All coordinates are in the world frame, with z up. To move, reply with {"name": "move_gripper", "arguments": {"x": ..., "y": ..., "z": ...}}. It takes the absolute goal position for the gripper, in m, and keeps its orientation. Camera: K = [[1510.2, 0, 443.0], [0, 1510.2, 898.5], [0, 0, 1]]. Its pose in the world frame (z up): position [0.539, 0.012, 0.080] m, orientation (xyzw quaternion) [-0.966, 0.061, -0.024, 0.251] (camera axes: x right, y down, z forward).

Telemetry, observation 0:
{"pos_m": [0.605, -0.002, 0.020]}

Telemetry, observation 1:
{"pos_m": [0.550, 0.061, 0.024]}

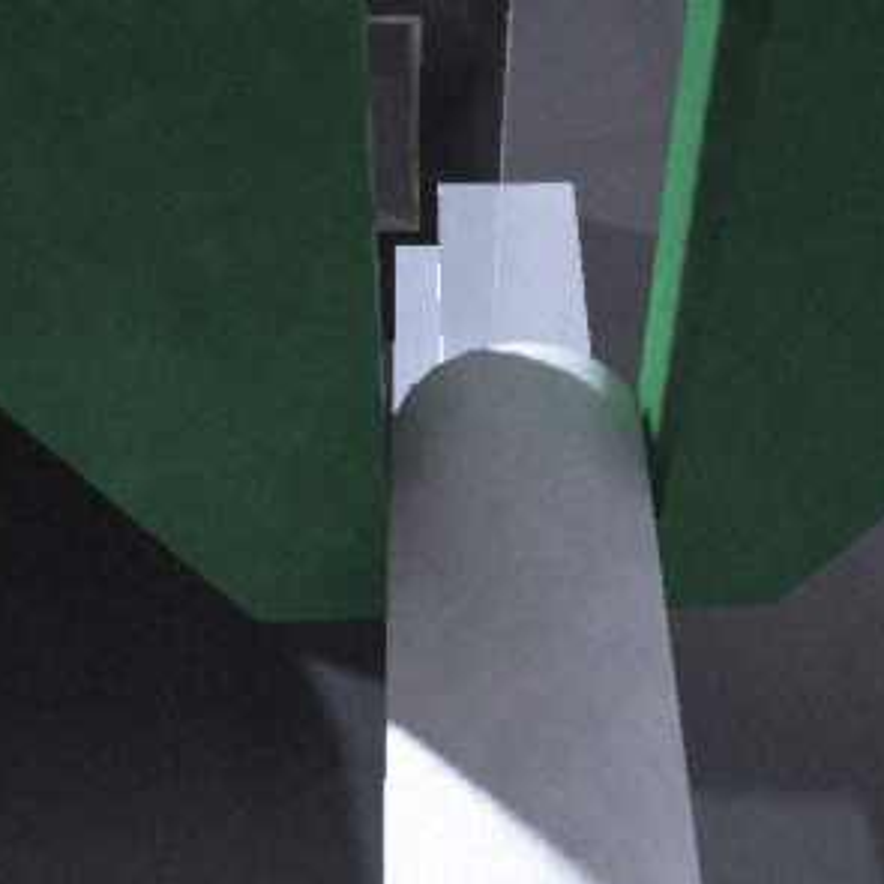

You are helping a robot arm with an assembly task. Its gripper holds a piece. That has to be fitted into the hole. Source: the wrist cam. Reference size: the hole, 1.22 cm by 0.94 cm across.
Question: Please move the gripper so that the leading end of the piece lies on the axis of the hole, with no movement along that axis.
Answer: {"name": "move_gripper", "arguments": {"x": 0.542, "y": 0.062, "z": 0.024}}
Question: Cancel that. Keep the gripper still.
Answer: {"name": "move_gripper", "arguments": {"x": 0.550, "y": 0.061, "z": 0.024}}
